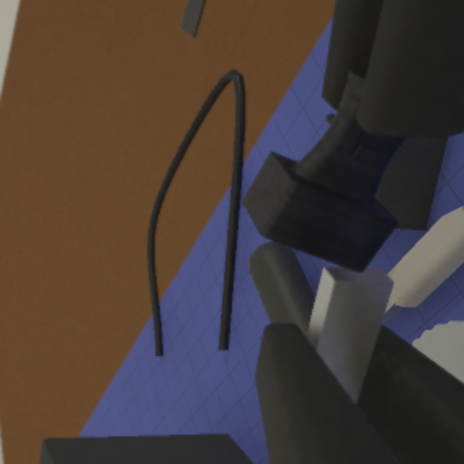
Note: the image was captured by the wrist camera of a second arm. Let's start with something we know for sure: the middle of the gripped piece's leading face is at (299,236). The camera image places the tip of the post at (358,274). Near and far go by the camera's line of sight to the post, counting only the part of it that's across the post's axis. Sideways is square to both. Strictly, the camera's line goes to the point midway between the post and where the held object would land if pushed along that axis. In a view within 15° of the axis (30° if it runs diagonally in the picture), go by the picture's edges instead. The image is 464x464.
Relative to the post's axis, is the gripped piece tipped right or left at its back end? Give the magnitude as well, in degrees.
Right, 19 deg
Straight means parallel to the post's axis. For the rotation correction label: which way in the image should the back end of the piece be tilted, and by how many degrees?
Left, 19°
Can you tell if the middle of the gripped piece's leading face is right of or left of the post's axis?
Left
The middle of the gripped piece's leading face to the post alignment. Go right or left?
Right
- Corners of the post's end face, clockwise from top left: (323,266), (381,268), (394,282), (334,281)
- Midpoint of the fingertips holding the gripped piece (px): (383,121)
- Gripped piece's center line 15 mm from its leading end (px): (350,157)
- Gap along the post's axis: 4.9 mm
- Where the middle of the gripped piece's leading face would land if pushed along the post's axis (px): (293,262)
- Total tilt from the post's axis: 20 deg
